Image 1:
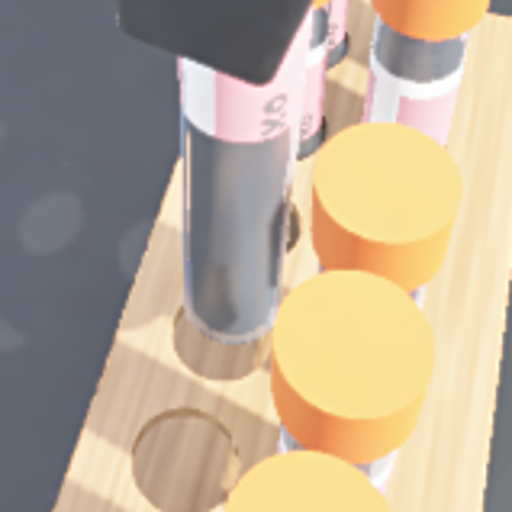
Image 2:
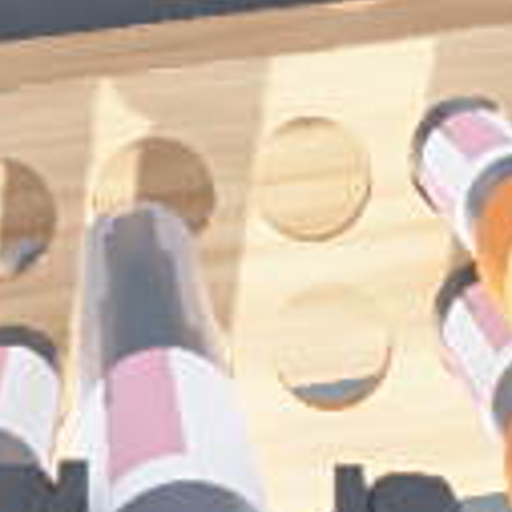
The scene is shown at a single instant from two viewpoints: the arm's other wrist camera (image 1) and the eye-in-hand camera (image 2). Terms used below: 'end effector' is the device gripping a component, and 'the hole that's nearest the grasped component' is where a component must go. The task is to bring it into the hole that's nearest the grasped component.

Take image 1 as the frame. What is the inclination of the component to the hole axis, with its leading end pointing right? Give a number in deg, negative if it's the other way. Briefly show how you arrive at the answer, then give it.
Leading end at [231, 303]
50 mm back along its center line: [241, 95]
If it were straight, that would be at [226, 111]
The difference has a component of 14.9 px right
At about 8.25 px/mm, that's 14.9 / 8.25 = 1.8 mm
Its back end leans asin(1.8 / 50) = 2° that way, so its leading end points left
=> -2
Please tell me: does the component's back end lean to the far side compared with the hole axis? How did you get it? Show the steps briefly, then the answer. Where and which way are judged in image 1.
If it were straight, the component would be seen about 27° from end-on
It's seen about 30° from end-on
Its back end leans 30 - 27 = 3° to the far side, so its leading end points to the near side
=> yes
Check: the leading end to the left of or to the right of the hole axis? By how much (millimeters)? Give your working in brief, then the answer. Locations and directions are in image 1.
Leading end at [231, 303], hole at [221, 333]
Gap along the axis ≈ 17.4 mm
Pushed straight in, it lands at [232, 351]
Its miss has a component of 10.2 px right
Scale that way ≈ 5.99 px/mm
Offset = 10.2 / 5.99 = 1.7 mm
=> 1.7 mm right
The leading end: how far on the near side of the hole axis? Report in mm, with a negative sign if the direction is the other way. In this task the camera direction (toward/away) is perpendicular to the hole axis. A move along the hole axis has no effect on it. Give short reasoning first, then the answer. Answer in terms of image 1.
Image 1: leading end at [231, 303], hole at [221, 333]
Image 2: leading end at [136, 259], hole at [154, 199]
Let g be the gap along the axis, d the offset away from image 1's camera, and s the offset to the right in image 1
s ≈ 1.7 mm
In image 1 it looks 4.5 mm out along the axis: 0.43 g + 0.9 d - 0.01 s = 4.5
In image 2 it looks -2.3 mm across the axis (right is positive): 0.92 d + 0.39 s = -2.3
Solving: g = 17.2 mm, d = -3.2 mm
=> 3.2
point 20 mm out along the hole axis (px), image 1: [219, 276]
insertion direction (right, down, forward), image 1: [0.11, 0.65, 0.75]
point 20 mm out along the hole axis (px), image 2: [154, 241]
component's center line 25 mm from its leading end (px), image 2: [146, 331]
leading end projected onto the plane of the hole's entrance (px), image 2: [137, 221]
